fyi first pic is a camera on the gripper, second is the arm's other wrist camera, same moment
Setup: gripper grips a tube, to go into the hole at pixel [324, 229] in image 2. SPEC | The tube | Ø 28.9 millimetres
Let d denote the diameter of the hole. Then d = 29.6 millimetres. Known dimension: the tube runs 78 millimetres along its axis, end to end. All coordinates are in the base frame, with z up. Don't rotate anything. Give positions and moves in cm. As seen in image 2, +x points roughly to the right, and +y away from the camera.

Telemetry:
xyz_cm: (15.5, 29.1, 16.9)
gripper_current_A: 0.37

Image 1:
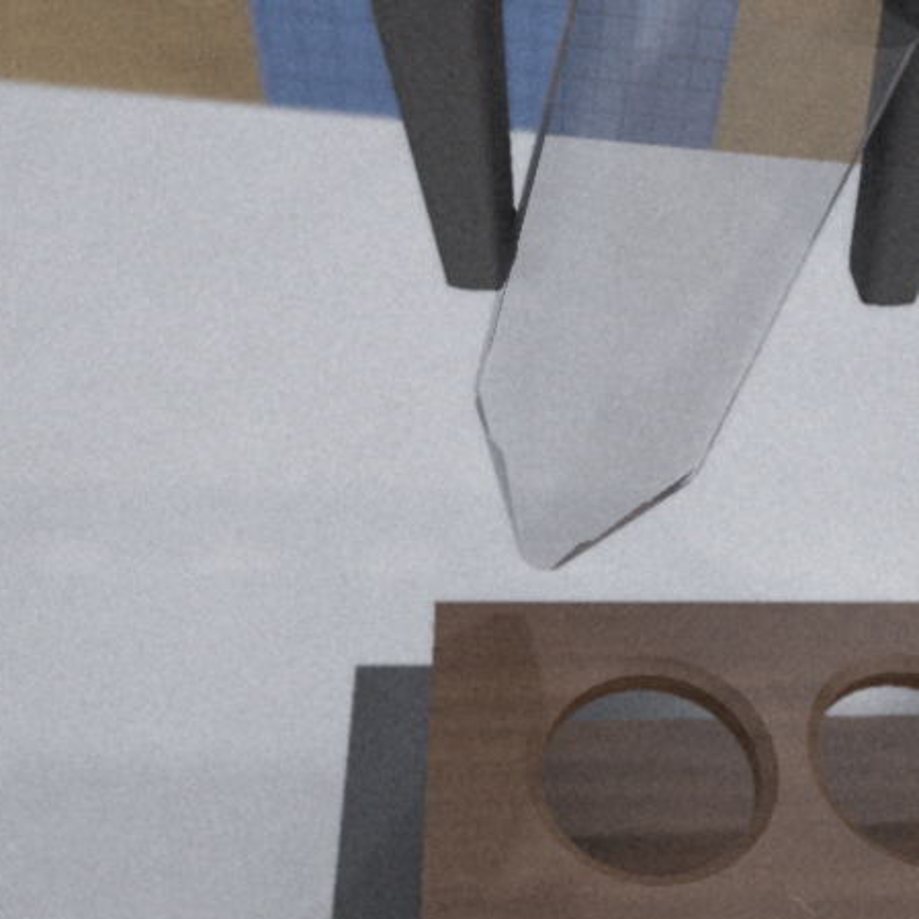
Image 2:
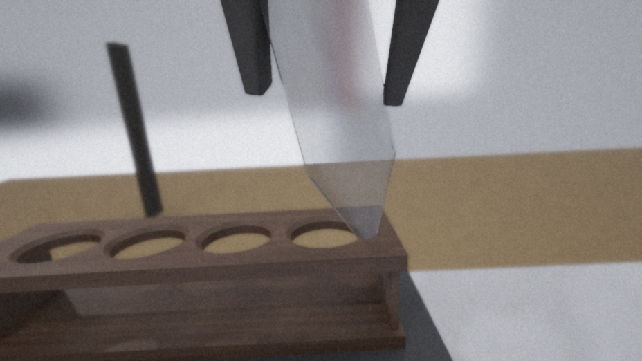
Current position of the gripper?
(15.5, 29.1, 16.9)
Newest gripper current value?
0.37 A
